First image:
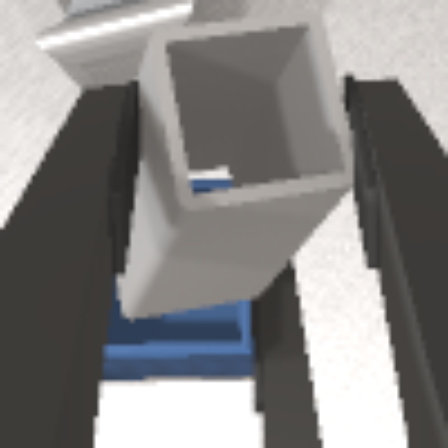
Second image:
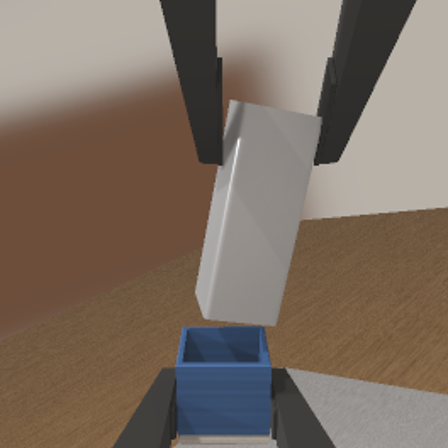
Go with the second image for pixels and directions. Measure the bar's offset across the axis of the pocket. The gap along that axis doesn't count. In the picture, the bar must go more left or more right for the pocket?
More left

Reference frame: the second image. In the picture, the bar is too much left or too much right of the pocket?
Too much right

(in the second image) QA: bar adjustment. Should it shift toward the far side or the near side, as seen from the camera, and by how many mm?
Near side, 1.7 mm

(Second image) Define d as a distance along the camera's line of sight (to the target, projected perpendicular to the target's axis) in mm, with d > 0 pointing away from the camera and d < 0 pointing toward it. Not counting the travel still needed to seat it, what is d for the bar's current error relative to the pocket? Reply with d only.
1.7

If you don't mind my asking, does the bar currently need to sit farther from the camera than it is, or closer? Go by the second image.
closer

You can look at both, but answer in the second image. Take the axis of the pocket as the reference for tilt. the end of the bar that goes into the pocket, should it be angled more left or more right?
right

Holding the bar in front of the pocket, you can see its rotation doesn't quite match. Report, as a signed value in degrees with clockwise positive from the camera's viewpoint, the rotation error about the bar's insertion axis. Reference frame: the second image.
-10.2 degrees

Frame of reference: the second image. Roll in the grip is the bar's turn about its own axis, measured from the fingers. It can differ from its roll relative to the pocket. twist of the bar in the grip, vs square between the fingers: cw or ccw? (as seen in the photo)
ccw

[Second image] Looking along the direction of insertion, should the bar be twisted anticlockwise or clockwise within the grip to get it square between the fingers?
clockwise

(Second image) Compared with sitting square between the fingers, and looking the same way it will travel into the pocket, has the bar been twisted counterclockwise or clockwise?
counterclockwise
